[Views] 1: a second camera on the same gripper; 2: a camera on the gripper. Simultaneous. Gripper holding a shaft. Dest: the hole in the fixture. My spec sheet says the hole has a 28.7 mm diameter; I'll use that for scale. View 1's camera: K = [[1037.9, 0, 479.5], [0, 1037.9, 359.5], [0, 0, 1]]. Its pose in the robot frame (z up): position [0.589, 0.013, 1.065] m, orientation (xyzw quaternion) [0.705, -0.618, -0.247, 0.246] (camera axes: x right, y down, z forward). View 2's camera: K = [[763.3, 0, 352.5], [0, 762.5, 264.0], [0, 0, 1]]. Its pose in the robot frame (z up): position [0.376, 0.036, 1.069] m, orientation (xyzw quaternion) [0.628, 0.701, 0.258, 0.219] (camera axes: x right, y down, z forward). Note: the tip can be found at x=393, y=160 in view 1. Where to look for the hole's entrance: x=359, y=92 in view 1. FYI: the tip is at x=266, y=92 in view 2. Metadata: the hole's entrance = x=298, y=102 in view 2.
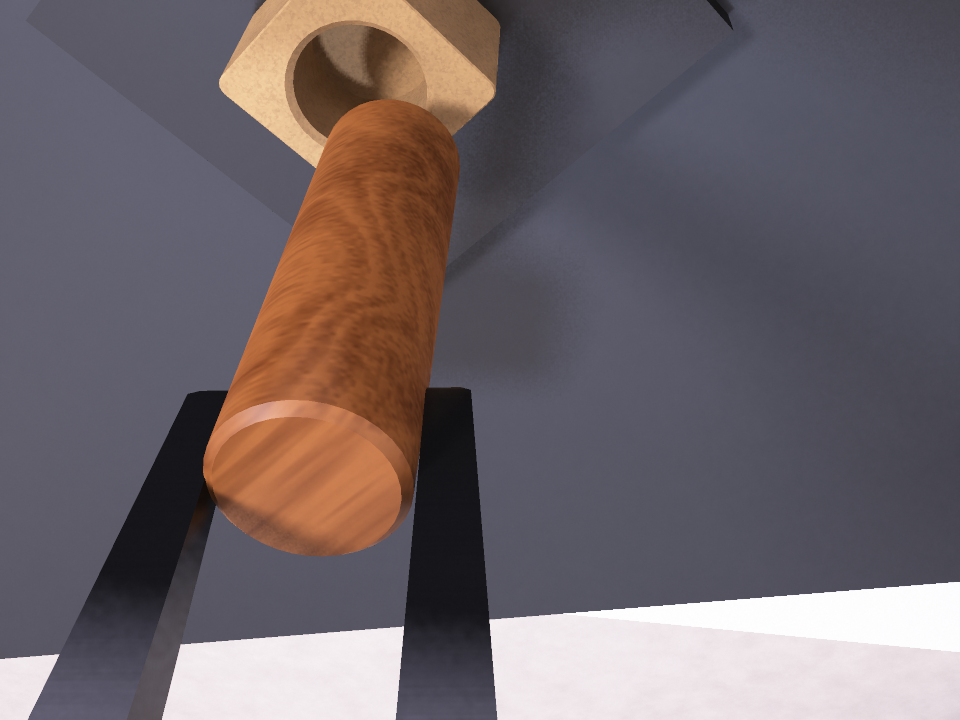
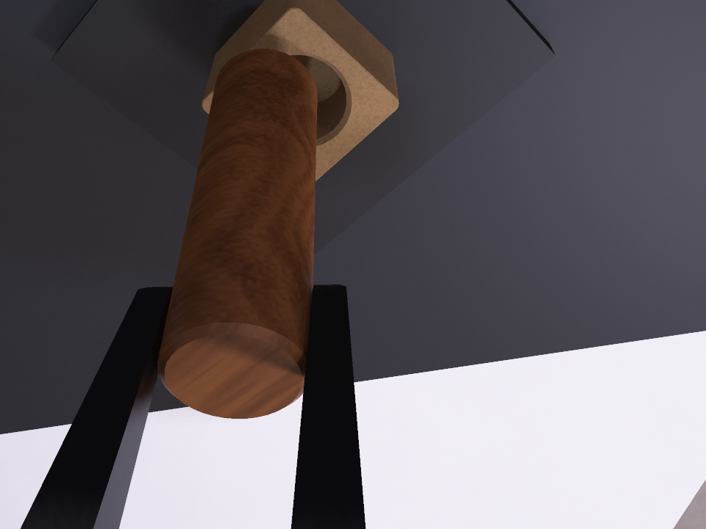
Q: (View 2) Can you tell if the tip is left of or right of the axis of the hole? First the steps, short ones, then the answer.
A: Tip at x=266, y=92, hole at x=298, y=102
Gap along the axis ≈ 11.8 mm
Pushed straight in, it lands at x=269, y=73
Its miss has a component of 32.1 px left
Scale that way ≈ 3.42 px/mm
Offset = 32.1 / 3.42 = 9.4 mm
Answer: Left
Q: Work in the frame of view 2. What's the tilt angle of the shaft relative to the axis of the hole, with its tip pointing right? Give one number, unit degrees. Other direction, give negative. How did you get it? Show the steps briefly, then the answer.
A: Tip at x=266, y=92
50 mm back along its center line: x=253, y=207
If it were straight, that would be at x=251, y=194
The difference has a component of 3.4 px right
At about 4.4 px/mm, that's 3.4 / 4.4 = 0.8 mm
Its back end leans asin(0.8 / 50) = 1° that way, so its tip points left
Answer: -1
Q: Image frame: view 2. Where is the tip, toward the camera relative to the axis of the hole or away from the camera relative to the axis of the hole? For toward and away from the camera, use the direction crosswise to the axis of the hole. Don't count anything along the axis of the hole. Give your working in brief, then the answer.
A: View 2: tip at x=266, y=92, hole at x=298, y=102
View 1: tip at x=393, y=160, hole at x=359, y=92
Let g be the gap along the axis, d the offset away from view 2's camera, and s the offset to the right in view 2
s ≈ -9.4 mm
In view 2 it looks -1.9 mm out along the axis: 0.47 g + 0.88 d + 0.04 s = -1.9
In view 1 it looks 11.0 mm out along the axis: 0.47 g - 0.87 d + 0.15 s = 11.0
Solving: g = 11.7 mm, d = -8.0 mm
Answer: Toward
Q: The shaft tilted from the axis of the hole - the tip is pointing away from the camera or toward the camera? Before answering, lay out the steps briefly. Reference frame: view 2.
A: If it were straight, the shaft would be seen about 27° from end-on
It's seen about 32° from end-on
Its back end leans 32 - 27 = 5° away from the camera, so its tip points toward the camera
Answer: Toward
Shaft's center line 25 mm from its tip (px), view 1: x=378, y=218
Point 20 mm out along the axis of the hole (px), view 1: x=345, y=139
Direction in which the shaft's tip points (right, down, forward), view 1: [0.05, -0.59, 0.80]
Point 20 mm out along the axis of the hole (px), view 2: x=295, y=136
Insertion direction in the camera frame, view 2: [-0.02, -0.64, 0.77]
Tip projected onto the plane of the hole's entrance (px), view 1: x=399, y=133
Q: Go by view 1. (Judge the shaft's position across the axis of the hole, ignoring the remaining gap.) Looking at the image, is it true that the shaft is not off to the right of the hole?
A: No
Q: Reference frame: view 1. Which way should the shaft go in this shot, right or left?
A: It should go left.
